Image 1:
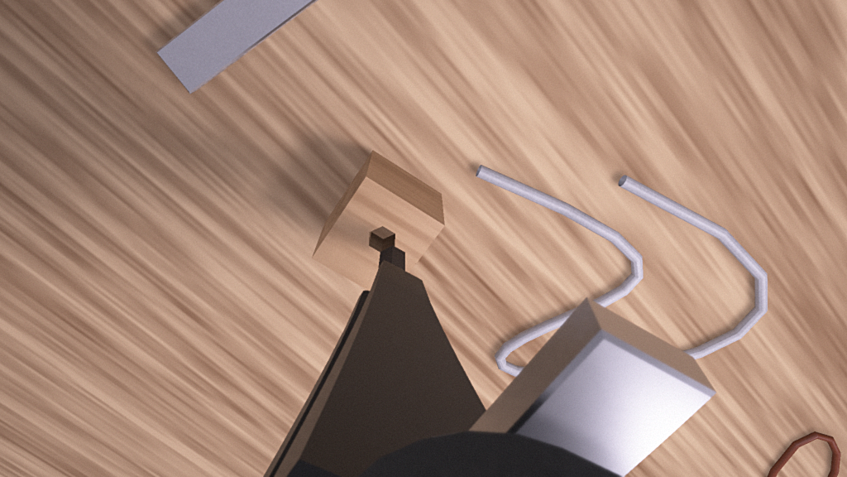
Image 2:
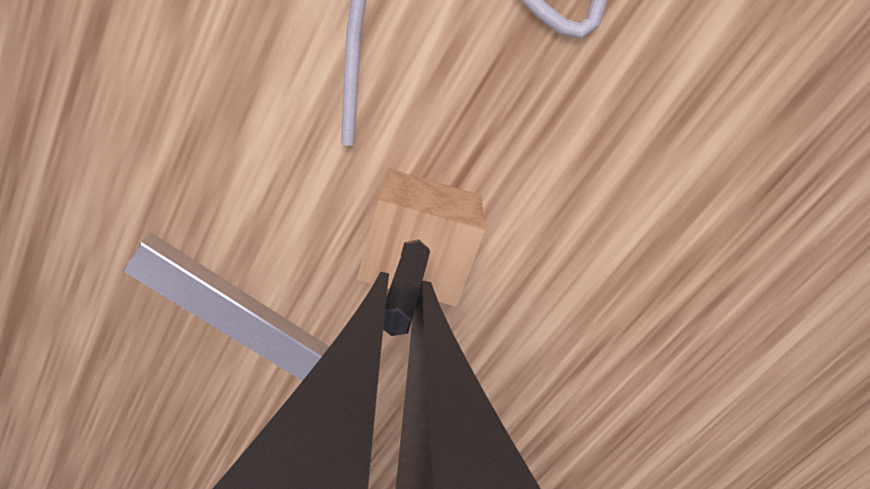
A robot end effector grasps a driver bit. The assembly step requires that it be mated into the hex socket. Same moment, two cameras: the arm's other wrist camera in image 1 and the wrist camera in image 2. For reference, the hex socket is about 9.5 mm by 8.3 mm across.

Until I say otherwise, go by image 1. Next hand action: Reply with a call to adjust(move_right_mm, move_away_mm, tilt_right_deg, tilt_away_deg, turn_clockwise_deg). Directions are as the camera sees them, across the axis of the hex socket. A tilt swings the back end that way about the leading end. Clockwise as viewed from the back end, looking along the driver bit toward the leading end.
adjust(-3.9, -1.7, -1, 5, 3)
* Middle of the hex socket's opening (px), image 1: (382, 239)
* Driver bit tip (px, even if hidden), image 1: (392, 258)
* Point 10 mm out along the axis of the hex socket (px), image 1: (380, 254)
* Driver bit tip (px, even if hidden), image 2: (416, 253)
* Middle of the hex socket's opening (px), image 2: (415, 252)
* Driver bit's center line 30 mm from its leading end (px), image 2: (398, 310)
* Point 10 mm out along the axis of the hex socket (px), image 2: (412, 268)
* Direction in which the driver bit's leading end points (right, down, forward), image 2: [0.12, -0.46, 0.88]
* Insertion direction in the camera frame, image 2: [0.03, -0.46, 0.89]
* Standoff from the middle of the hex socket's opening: 8.4 mm
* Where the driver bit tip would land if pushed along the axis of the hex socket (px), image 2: (418, 240)
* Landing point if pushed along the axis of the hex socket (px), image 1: (393, 245)
